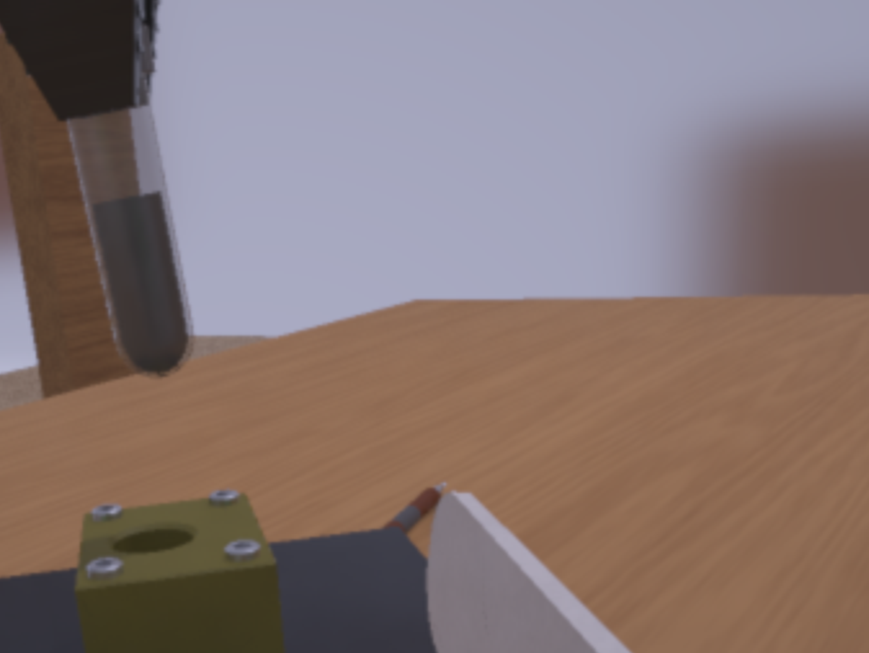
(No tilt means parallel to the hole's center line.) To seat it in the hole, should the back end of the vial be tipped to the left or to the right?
right
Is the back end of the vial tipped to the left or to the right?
left
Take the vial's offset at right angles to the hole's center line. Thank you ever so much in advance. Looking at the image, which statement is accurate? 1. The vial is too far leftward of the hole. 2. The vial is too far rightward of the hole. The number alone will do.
2
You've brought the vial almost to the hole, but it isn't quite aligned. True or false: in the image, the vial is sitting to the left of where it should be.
False
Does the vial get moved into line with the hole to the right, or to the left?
left
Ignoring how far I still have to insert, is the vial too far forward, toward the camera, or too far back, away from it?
It's too far back.
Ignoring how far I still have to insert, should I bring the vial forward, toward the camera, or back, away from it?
I should bring it forward.
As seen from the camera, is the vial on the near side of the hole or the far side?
far
